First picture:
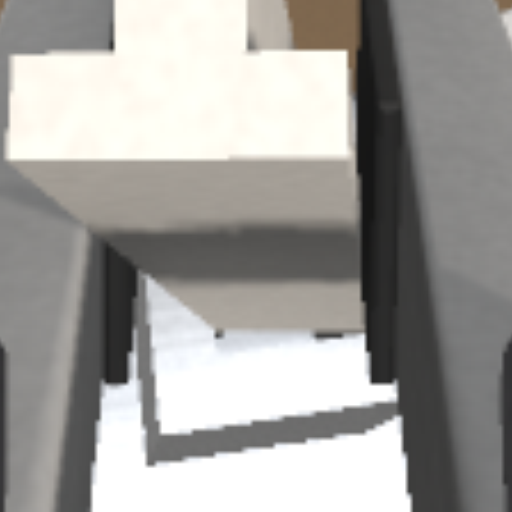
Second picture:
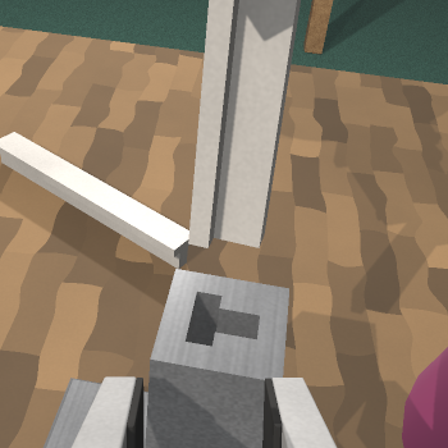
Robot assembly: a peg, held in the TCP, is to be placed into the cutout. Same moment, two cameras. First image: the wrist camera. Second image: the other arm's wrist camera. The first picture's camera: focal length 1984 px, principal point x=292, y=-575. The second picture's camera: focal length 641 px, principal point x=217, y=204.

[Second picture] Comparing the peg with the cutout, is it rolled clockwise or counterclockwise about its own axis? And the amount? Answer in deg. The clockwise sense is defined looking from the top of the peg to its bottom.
Clockwise, 8°

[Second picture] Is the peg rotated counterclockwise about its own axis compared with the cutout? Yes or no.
No

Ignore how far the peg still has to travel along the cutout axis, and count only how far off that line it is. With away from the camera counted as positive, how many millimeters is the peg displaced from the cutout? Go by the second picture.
1.2 mm

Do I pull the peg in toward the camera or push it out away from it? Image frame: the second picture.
Pull it in toward the camera, 1.2 mm.

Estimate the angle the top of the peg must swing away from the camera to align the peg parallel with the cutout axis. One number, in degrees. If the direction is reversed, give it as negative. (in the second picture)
-8

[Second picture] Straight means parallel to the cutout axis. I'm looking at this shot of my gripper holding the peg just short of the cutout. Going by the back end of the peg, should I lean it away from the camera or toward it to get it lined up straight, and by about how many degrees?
Toward the camera, 8°

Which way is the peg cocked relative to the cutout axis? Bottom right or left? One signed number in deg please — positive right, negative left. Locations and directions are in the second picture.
1
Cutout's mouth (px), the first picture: x=282, y=261
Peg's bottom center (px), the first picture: x=291, y=249
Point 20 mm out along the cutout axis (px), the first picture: x=305, y=224
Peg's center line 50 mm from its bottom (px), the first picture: x=250, y=152
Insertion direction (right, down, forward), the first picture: [-0.09, 0.50, 0.86]
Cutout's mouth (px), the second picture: x=224, y=321
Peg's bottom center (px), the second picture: x=229, y=234
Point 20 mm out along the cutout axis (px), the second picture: x=238, y=237
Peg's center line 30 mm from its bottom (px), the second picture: x=251, y=54
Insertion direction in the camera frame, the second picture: [-0.10, 0.78, 0.61]
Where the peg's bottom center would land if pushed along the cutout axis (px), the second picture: x=217, y=315
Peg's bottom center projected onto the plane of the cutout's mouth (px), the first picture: x=271, y=283
